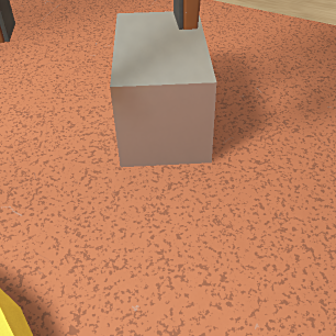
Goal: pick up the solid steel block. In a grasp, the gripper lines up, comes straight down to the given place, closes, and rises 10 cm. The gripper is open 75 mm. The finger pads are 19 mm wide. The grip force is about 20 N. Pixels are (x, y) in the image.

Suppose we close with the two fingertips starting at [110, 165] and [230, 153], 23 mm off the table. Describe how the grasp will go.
The fingers miss it, and close on air.
